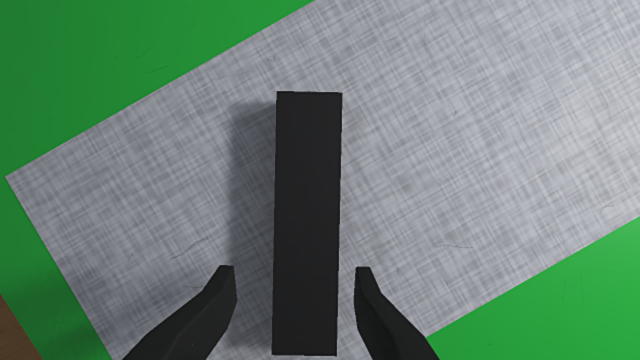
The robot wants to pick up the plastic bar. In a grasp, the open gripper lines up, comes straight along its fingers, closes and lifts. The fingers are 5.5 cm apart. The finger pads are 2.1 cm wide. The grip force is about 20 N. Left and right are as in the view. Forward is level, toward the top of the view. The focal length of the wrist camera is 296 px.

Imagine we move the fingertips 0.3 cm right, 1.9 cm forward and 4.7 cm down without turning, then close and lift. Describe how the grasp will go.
It's held firmly, and lifts cleanly.

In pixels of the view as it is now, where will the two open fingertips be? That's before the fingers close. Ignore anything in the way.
(261, 226) and (350, 227)

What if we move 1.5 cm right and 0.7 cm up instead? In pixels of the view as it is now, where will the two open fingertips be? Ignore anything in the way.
(264, 290) and (390, 291)

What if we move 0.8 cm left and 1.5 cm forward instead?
(219, 251) and (337, 253)

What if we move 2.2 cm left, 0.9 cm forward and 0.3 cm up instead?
(184, 268) and (306, 269)

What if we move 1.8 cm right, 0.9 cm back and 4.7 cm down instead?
(285, 270) and (373, 271)

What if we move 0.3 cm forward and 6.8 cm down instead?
(262, 244) and (341, 245)

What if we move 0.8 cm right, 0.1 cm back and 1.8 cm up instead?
(243, 302) and (380, 303)

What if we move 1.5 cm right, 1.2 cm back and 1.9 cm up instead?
(259, 330) and (396, 331)
